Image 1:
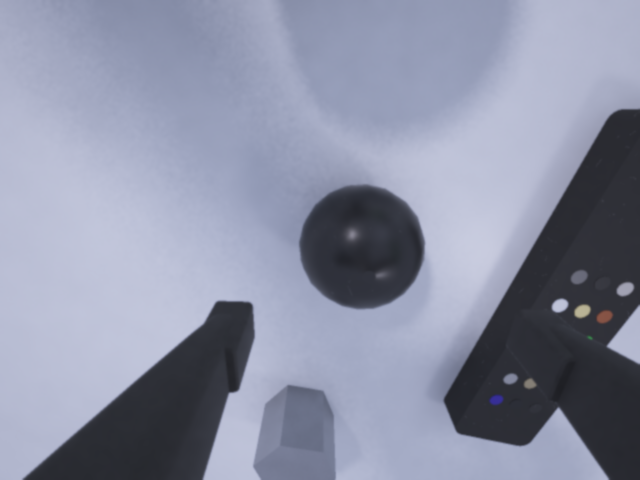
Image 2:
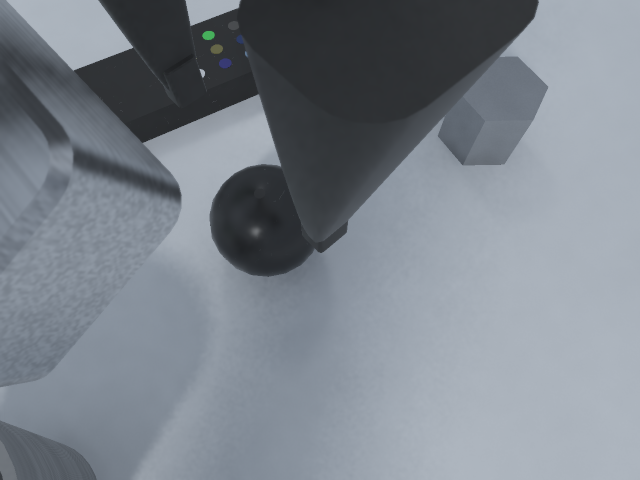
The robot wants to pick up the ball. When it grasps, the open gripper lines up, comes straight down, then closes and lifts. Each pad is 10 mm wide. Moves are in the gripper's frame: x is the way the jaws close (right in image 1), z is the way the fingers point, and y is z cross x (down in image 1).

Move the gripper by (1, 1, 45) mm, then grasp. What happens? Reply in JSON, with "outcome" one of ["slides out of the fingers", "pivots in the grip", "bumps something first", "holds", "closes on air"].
{"outcome": "holds"}

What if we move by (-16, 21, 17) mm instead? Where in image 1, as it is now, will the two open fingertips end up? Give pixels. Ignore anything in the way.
(220, 339) and (420, 344)

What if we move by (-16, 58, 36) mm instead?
(242, 376) and (396, 380)

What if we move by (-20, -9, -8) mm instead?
(161, 306) and (454, 314)

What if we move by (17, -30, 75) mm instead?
(321, 163) and (472, 168)

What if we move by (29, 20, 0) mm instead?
(356, 379) and (590, 385)

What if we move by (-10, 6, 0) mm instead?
(218, 338) and (467, 345)
